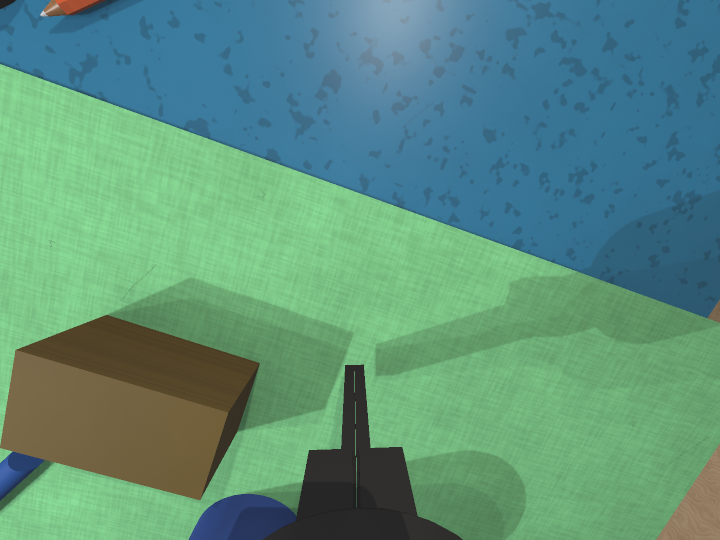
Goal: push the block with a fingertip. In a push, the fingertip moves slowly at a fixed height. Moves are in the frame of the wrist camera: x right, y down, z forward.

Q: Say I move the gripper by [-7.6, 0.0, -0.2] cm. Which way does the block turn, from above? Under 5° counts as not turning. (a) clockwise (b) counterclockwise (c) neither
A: c
